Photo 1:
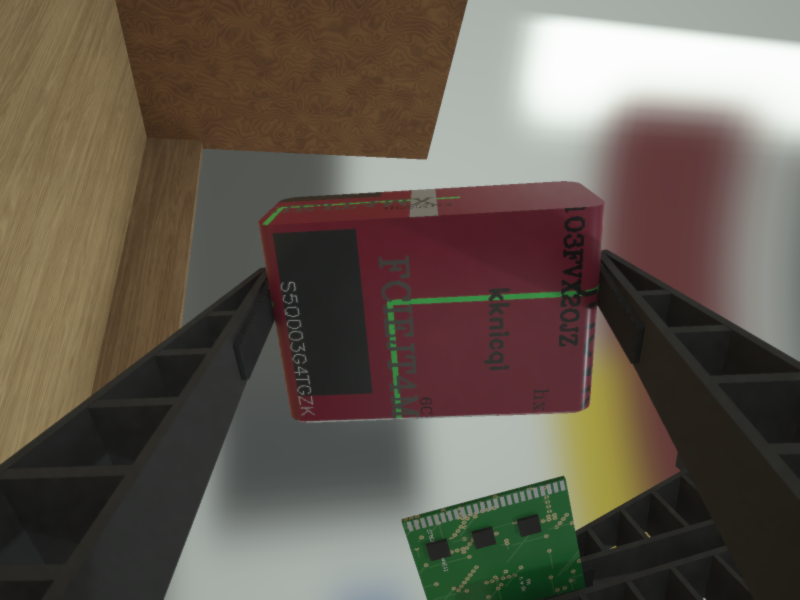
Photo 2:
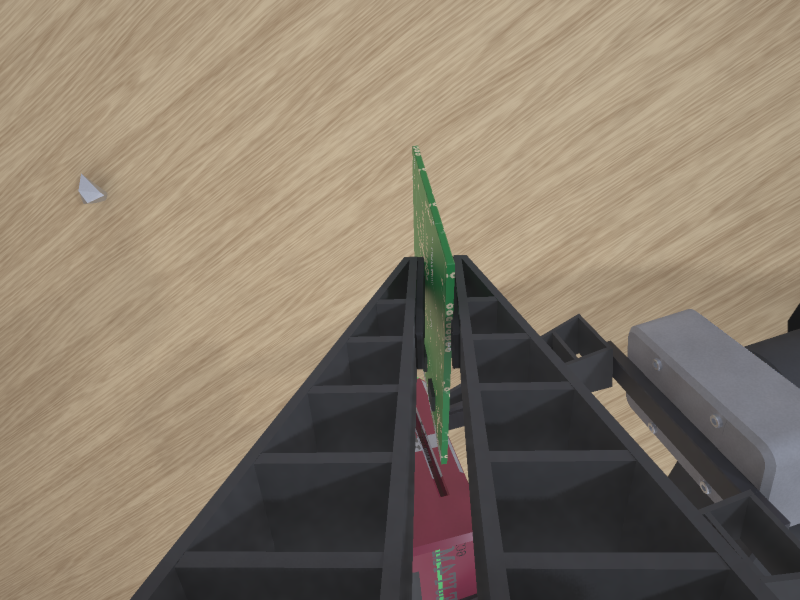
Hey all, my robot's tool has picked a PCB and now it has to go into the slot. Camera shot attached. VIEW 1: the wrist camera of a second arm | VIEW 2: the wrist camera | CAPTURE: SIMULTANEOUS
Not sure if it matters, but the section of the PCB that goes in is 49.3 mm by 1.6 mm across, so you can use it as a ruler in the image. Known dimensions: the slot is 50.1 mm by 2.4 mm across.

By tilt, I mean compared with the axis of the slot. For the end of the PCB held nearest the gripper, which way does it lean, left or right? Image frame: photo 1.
right
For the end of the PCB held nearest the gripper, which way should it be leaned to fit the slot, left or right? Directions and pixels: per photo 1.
left
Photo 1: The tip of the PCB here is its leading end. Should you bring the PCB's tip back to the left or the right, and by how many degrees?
The right, 11°
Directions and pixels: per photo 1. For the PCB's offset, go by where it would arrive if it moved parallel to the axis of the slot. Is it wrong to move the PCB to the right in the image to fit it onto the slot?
Yes
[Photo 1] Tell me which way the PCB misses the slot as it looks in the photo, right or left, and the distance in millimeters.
Right, 14.6 millimeters
